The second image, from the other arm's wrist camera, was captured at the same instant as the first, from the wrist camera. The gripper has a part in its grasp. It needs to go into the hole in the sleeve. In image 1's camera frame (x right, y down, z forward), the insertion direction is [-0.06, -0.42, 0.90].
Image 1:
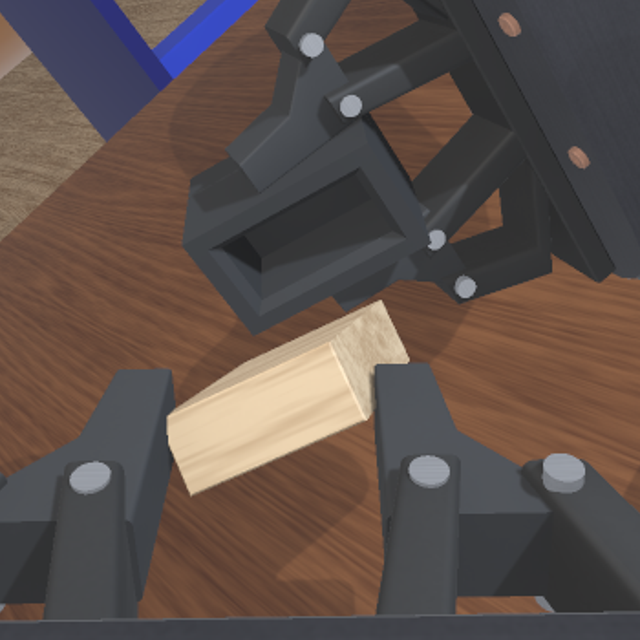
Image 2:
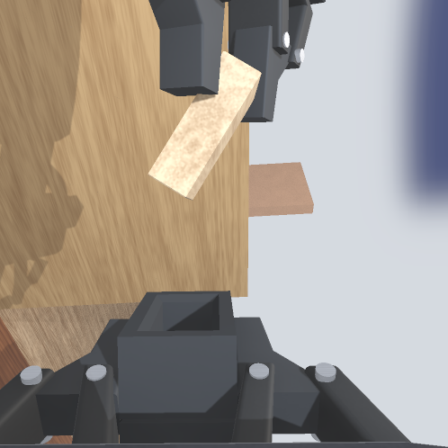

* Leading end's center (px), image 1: (325, 360)
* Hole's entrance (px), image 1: (307, 244)
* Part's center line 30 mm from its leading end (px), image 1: (272, 408)
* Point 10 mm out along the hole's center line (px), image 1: (310, 272)
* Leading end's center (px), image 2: (172, 189)
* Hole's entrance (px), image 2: (183, 309)
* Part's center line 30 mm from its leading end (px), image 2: (229, 96)
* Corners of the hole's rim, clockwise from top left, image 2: (162, 296), (212, 295), (211, 327), (146, 328)
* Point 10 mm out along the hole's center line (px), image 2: (183, 273)
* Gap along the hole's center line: 33 mm
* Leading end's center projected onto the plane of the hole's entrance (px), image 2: (174, 309)
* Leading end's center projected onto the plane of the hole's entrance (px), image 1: (314, 253)
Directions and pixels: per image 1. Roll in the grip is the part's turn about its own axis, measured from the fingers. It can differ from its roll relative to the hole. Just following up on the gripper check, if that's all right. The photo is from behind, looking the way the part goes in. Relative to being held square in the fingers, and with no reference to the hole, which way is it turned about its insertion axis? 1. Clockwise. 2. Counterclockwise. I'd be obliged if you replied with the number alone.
2
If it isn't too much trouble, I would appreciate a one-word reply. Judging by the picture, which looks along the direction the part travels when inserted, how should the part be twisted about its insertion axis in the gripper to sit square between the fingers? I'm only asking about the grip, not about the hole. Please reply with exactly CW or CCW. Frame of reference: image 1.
CW
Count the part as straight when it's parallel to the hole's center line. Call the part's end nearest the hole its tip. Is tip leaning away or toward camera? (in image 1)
away
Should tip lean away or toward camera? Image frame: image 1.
toward
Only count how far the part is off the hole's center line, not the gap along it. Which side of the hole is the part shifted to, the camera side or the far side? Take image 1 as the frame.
The far side, 2 mm.
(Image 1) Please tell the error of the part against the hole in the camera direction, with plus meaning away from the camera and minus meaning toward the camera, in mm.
+2 mm
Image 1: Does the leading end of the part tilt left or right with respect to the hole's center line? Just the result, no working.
Right
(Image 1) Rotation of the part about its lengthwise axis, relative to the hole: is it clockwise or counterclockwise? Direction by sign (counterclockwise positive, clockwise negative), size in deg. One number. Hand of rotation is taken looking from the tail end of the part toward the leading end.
-1
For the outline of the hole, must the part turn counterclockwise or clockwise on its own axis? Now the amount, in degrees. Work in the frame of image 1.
Counterclockwise, 1 deg
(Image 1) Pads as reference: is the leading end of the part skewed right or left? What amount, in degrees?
Right, 14 deg
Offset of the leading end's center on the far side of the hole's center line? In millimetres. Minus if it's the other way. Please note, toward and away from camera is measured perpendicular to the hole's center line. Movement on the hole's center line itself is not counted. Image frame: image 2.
0
